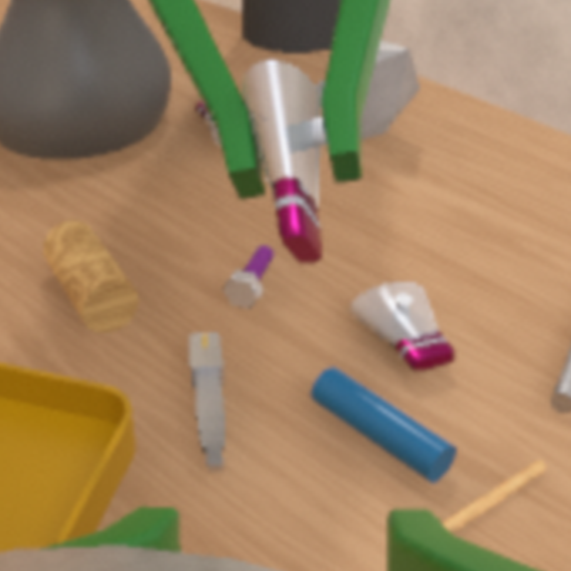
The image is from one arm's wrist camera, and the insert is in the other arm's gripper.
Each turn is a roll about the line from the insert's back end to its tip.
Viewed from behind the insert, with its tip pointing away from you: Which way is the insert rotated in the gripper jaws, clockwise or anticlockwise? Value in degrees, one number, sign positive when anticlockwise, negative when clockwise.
-8
